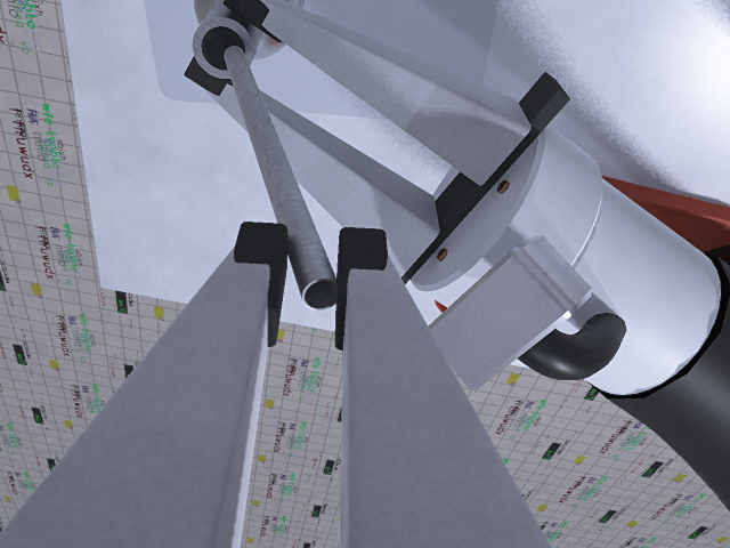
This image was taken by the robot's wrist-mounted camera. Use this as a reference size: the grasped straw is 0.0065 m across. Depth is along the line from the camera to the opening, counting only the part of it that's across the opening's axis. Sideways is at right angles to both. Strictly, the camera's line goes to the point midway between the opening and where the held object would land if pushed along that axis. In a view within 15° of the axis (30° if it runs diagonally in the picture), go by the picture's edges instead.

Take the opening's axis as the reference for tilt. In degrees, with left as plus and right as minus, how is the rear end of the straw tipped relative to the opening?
-12.8°
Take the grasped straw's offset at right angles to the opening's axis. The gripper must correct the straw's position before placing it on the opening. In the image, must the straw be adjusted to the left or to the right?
To the left
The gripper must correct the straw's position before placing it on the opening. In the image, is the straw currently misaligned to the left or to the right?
To the right
